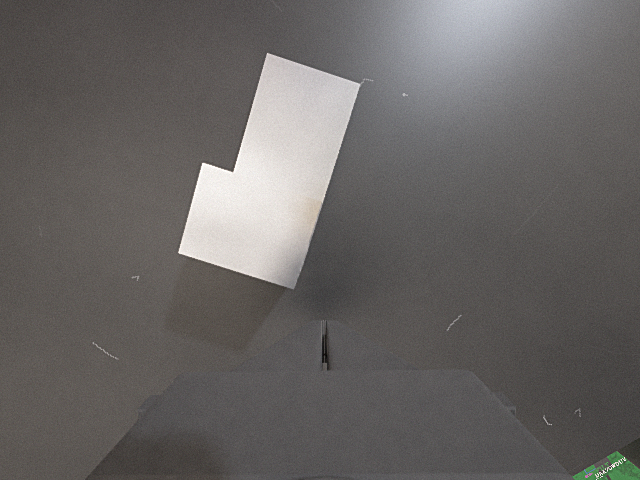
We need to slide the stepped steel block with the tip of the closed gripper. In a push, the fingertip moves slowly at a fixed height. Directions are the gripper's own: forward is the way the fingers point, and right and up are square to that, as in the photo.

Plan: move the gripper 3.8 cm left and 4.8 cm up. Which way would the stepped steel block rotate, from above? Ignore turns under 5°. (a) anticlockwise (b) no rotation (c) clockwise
c
